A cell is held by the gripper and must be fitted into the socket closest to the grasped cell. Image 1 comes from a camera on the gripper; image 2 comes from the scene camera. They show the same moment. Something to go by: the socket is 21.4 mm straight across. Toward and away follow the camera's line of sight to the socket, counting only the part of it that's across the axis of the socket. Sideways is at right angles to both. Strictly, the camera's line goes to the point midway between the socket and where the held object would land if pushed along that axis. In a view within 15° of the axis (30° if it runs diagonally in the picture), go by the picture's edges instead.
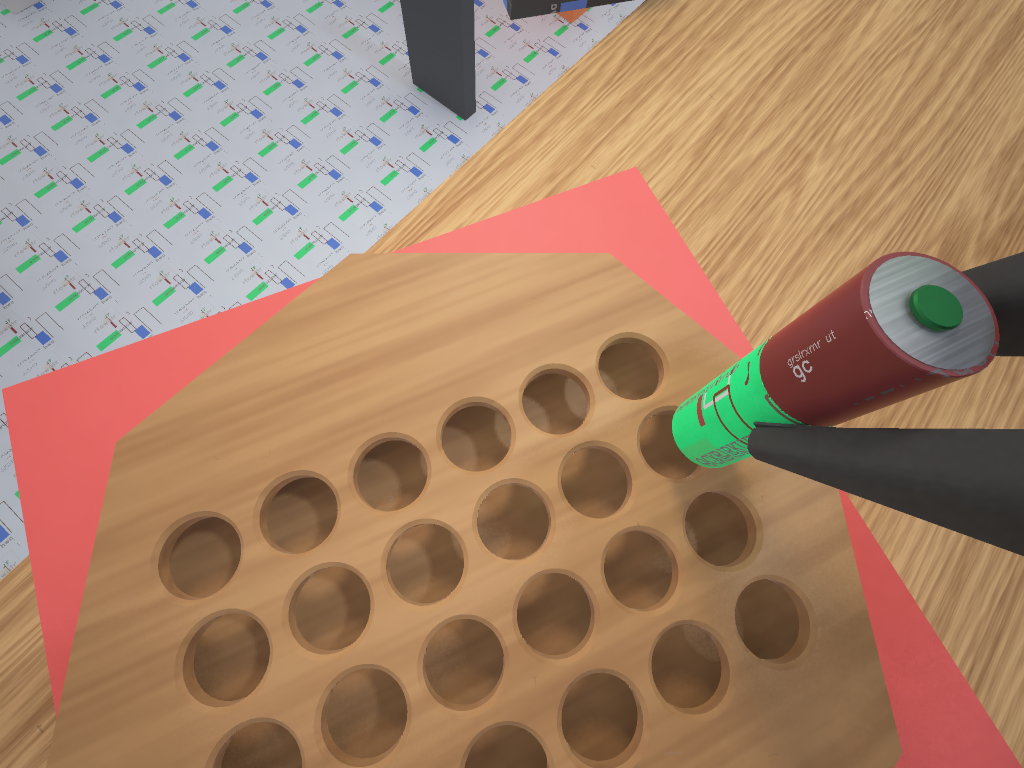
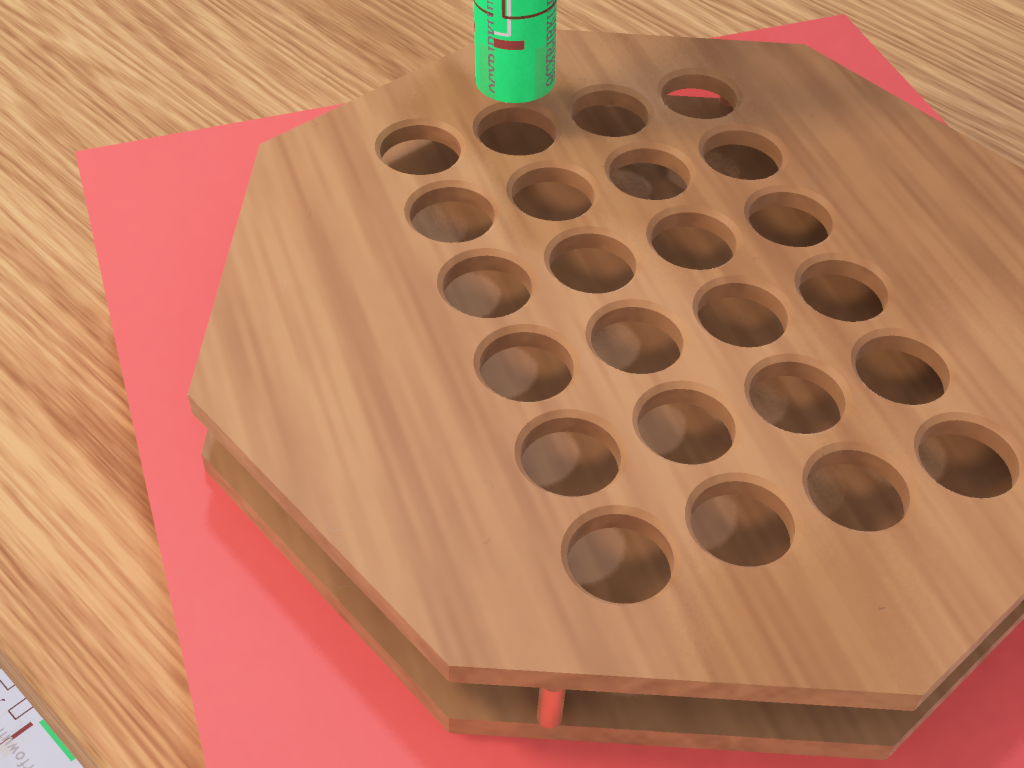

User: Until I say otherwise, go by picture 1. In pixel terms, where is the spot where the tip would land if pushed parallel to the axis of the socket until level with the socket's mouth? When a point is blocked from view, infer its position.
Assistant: (691, 439)
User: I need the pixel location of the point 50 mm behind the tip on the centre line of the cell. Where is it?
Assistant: (833, 363)
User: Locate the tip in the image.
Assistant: (707, 431)
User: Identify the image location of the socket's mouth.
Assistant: (675, 443)
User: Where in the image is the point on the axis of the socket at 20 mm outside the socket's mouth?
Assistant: (704, 429)
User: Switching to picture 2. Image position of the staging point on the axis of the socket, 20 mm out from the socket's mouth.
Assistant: (520, 64)
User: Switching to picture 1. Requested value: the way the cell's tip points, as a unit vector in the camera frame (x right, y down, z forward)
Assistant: [-0.08, 0.35, 0.93]
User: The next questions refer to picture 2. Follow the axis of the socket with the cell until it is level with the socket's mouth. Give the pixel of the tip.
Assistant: (513, 115)
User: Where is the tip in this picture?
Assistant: (515, 81)
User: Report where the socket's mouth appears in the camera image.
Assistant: (517, 127)
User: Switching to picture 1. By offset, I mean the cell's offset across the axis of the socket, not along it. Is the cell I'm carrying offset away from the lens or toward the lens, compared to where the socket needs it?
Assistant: It's offset away from the lens.
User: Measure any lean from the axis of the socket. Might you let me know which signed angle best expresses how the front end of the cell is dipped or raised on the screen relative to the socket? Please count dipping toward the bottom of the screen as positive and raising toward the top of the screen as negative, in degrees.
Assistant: +2°
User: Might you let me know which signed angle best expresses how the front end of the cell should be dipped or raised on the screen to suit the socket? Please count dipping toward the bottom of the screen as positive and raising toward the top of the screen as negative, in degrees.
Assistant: -2°
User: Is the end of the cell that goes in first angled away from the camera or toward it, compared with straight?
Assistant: toward
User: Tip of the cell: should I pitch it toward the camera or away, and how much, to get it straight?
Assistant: Away, 3°
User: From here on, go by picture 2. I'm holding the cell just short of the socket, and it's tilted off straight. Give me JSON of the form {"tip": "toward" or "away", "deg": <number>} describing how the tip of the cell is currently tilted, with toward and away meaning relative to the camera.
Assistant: {"tip": "toward", "deg": 2}
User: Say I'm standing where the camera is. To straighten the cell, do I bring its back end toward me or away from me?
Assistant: Toward
